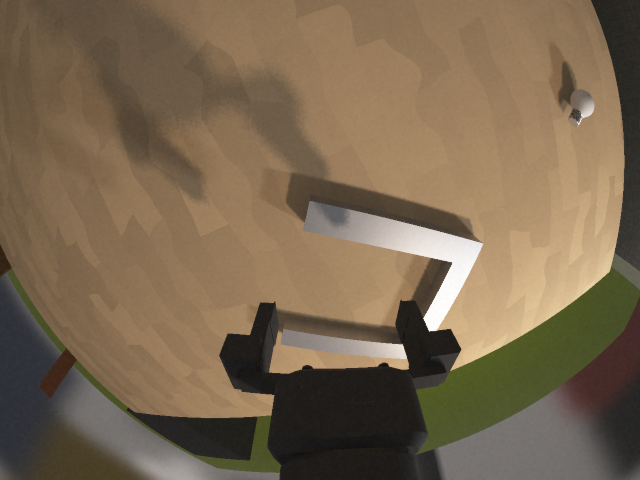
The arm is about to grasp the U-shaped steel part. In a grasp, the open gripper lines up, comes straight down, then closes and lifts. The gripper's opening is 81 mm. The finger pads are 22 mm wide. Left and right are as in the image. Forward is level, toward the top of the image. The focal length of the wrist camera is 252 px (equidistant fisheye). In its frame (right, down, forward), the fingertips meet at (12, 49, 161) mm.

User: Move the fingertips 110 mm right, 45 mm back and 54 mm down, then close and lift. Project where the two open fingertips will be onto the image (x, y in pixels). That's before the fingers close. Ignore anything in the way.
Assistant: (405, 309) and (473, 303)

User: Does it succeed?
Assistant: No.

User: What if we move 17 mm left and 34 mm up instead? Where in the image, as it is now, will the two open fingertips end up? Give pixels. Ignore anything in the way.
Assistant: (240, 350) and (382, 351)

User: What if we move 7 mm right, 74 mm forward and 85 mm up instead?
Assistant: (224, 320) and (530, 304)
